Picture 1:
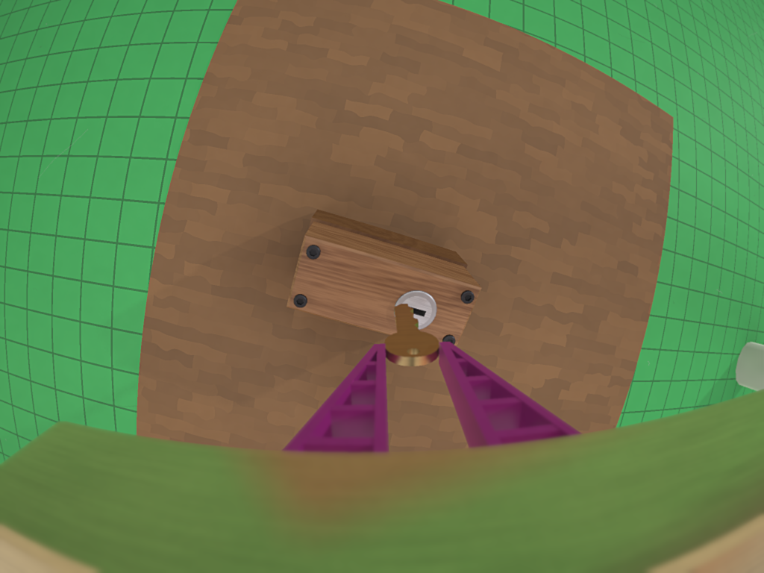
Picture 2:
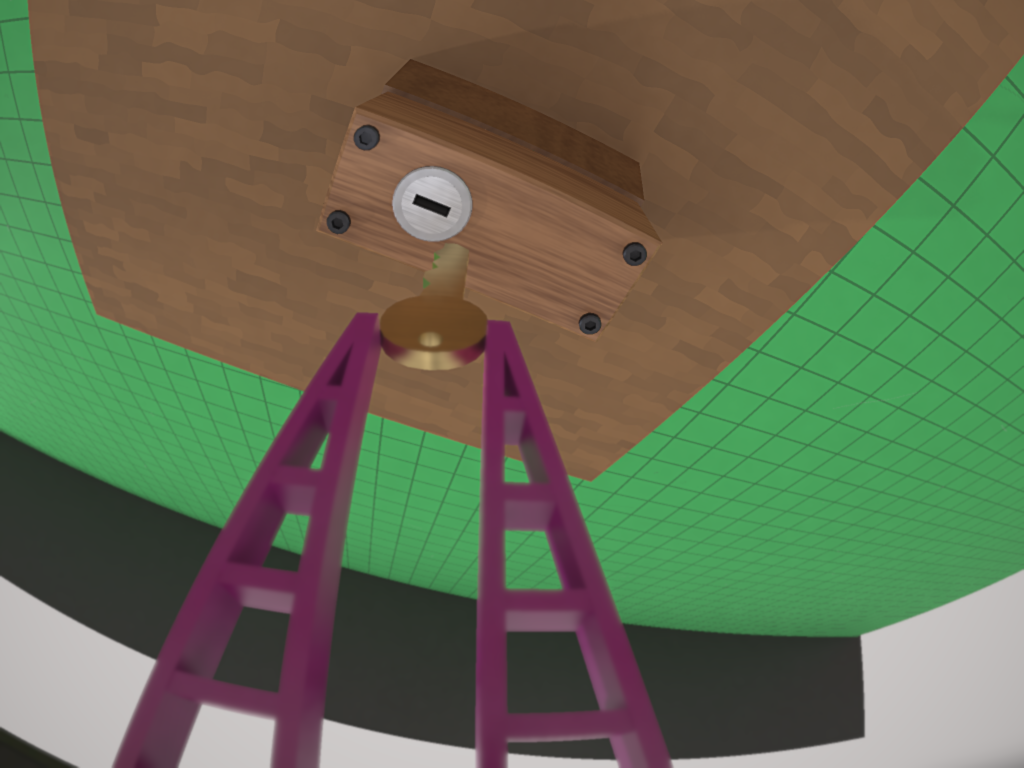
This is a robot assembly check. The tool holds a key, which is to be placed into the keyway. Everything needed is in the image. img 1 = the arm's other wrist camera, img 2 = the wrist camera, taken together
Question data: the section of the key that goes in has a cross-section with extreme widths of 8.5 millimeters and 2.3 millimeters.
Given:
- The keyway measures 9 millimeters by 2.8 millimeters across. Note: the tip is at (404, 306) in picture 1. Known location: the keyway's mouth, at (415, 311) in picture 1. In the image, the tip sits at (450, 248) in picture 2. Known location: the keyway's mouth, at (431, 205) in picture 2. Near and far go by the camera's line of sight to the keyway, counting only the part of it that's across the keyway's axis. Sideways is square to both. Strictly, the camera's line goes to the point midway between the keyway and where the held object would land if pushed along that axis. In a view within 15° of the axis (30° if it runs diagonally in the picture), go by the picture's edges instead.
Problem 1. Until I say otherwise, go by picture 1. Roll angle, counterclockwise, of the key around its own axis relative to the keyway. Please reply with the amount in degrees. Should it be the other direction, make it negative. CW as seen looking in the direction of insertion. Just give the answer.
19.3
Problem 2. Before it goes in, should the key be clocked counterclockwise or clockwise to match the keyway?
clockwise
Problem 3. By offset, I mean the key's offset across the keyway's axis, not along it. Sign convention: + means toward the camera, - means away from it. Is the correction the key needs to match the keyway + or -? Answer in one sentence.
The correction is -.
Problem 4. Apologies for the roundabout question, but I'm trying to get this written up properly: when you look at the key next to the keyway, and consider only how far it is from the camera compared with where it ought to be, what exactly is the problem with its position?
It's too close to the camera
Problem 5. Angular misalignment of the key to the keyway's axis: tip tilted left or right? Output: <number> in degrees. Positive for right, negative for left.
2.0
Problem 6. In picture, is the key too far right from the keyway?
No
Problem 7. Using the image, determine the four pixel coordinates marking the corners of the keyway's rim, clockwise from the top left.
(407, 305), (426, 311), (424, 316), (405, 311)
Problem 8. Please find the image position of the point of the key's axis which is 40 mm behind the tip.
(413, 355)
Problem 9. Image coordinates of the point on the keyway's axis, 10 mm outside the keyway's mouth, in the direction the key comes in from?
(418, 320)
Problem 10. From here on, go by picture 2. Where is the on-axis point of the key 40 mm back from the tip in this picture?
(430, 347)
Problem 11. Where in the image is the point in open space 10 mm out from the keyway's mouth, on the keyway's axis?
(424, 220)
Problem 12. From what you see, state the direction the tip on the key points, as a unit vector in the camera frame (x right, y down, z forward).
[-0.02, -0.62, 0.79]
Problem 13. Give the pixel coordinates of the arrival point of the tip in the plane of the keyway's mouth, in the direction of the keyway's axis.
(455, 233)
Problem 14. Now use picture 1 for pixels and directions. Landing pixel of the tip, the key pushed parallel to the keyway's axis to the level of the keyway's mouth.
(402, 297)
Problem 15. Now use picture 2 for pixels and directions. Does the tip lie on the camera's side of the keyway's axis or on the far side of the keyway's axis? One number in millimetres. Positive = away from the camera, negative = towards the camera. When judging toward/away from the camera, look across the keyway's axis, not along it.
4.6
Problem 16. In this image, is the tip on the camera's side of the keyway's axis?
No
